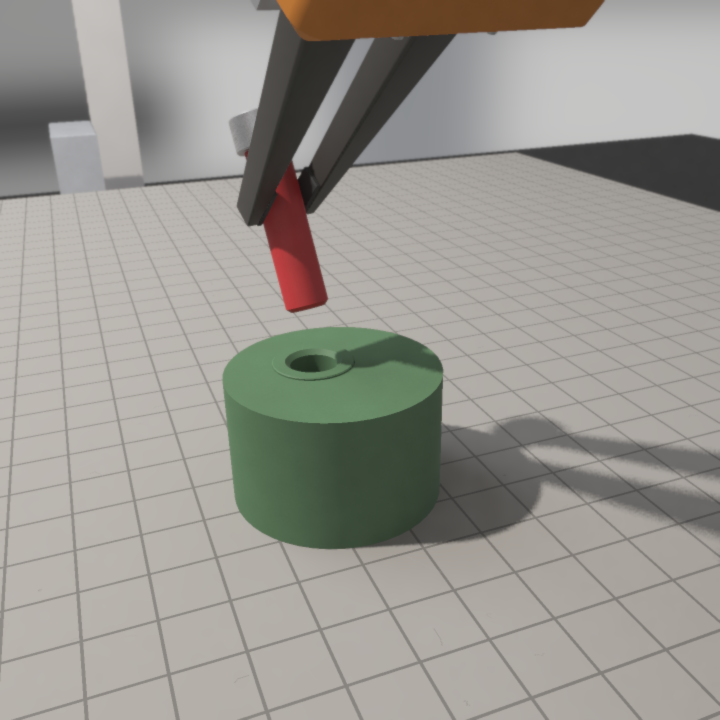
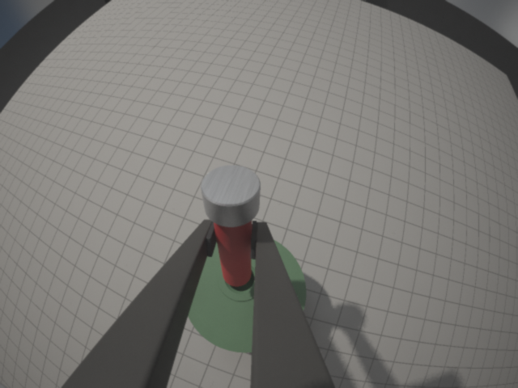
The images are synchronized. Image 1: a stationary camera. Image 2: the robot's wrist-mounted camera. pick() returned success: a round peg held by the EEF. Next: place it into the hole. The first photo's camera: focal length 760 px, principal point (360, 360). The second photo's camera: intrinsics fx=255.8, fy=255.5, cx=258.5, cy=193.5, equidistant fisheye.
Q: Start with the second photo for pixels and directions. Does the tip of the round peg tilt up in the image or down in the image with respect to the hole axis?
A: down

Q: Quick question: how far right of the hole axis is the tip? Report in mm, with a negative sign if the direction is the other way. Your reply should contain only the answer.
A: -1.1
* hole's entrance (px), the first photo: (313, 360)
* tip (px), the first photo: (308, 308)
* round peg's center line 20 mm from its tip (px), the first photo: (294, 257)
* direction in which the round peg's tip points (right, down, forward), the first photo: [0.25, 0.96, 0.12]
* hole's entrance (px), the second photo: (240, 277)
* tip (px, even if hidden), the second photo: (237, 275)
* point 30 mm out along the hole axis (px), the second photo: (238, 274)
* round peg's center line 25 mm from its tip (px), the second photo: (235, 253)
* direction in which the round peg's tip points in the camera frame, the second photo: [-0.03, 0.70, 0.71]
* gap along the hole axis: 21.7 mm
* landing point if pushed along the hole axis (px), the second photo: (239, 277)
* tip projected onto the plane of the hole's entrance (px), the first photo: (310, 360)

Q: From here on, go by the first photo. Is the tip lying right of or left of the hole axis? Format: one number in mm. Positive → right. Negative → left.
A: -1.0

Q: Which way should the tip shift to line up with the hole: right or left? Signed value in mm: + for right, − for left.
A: 1.0
